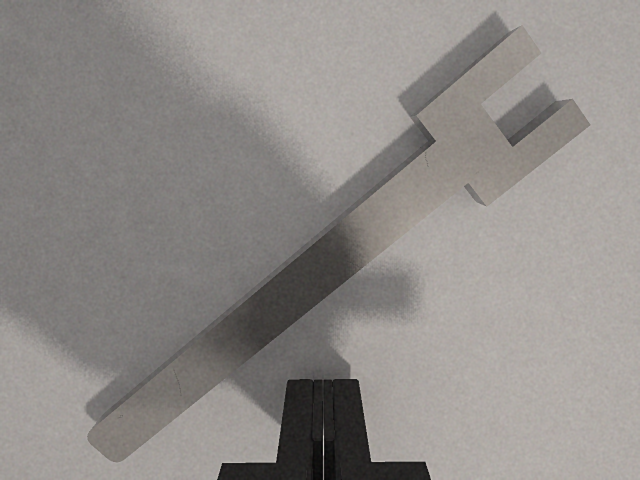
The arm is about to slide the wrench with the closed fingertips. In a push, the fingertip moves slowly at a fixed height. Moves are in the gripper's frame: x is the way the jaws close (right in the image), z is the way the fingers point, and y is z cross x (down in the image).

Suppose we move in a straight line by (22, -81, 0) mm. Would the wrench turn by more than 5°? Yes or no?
Yes

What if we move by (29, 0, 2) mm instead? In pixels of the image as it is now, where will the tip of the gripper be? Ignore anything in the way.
(421, 406)

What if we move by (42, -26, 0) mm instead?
(474, 329)
